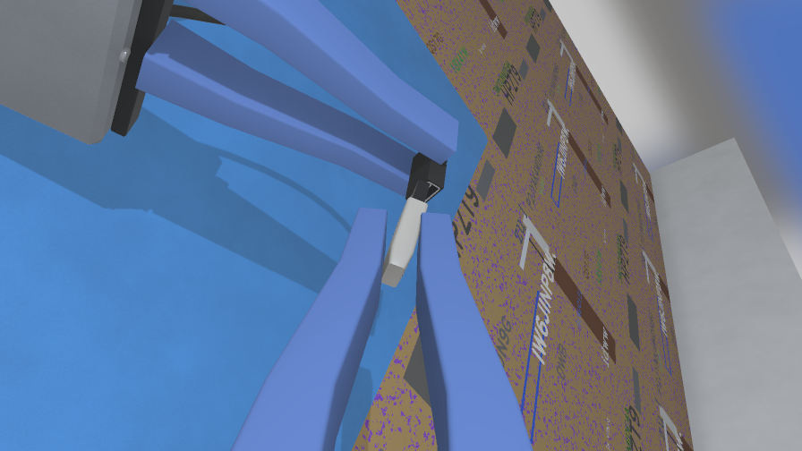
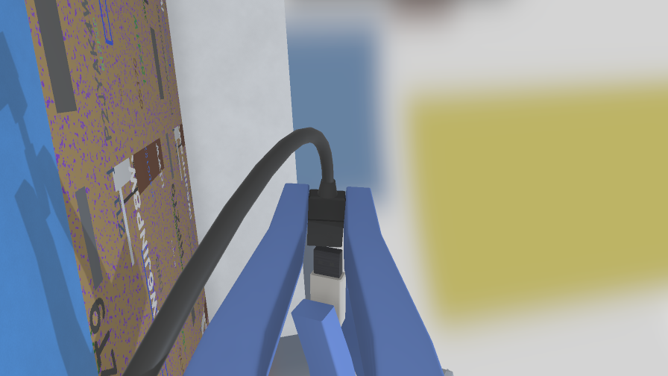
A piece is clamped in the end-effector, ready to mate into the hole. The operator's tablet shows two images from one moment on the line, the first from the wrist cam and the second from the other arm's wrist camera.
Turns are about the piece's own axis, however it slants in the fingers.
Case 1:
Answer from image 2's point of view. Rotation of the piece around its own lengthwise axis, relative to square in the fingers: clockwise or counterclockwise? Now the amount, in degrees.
14° counterclockwise

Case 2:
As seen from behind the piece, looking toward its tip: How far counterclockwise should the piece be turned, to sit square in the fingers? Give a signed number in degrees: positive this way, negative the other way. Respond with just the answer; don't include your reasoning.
14

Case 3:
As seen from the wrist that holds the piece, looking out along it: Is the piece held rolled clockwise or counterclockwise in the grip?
clockwise
